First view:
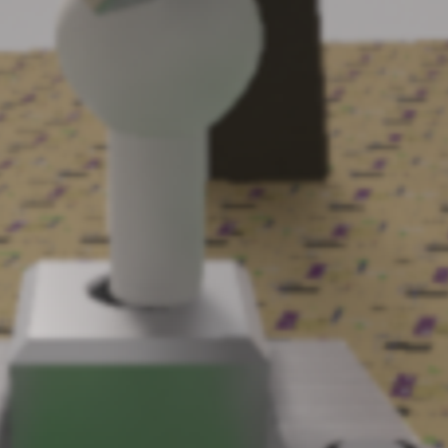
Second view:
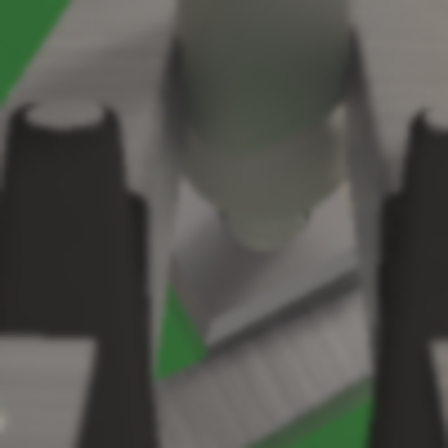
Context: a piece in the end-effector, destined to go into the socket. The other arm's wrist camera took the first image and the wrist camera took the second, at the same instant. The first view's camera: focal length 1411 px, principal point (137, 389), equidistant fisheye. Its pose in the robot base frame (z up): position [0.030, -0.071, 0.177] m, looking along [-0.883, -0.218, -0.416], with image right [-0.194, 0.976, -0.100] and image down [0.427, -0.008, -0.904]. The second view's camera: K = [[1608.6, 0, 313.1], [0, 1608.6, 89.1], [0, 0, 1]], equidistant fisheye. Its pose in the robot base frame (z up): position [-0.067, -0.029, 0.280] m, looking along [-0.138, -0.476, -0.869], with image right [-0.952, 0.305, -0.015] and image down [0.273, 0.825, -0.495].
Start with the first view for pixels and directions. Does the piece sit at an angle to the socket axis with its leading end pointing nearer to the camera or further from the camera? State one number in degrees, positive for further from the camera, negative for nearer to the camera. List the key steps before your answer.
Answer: Leading end at (156, 290)
20 mm back along its center line: (157, 63)
If it were straight, that would be at (157, 63)
The difference has a component of 0.0 px nearer to the camera
At about 2.47 px/mm, that's 0.0 / 2.47 = 0.0 mm
Its back end leans asin(0.0 / 20) = 0° that way
Answer: 0
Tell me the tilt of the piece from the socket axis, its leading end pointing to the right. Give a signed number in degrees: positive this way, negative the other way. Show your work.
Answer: Leading end at (156, 290)
20 mm back along its center line: (157, 63)
If it were straight, that would be at (157, 63)
The difference has a component of 0.0 px to the left
At about 12.23 px/mm, that's 0.0 / 12.23 = 0.0 mm
Its back end leans asin(0.0 / 20) = 0° that way
Answer: 0
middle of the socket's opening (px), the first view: (141, 288)
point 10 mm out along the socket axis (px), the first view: (141, 178)
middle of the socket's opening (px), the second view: (265, 200)
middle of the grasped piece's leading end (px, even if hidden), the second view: (265, 213)
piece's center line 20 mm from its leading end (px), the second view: (265, 137)
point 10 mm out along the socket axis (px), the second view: (265, 163)
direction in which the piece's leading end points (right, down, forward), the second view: [-0.03, 0.41, 0.91]
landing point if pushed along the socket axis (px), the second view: (265, 214)
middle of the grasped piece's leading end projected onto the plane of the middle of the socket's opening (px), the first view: (156, 291)
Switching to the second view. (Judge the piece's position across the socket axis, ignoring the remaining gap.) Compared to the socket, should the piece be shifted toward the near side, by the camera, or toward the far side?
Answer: Toward the far side, 1.5 mm.
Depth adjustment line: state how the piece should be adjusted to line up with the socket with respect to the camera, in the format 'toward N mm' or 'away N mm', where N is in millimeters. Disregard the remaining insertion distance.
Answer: away 1.5 mm
